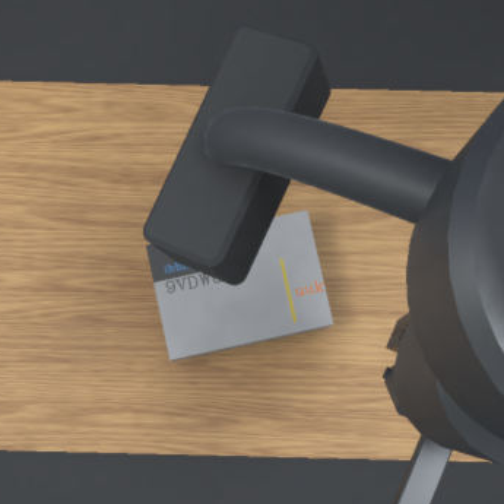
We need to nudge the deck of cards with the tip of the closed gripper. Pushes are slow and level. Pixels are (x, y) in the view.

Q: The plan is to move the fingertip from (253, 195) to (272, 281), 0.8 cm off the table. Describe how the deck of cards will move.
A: It slides, and turns clockwise by about 35° (seen from above).
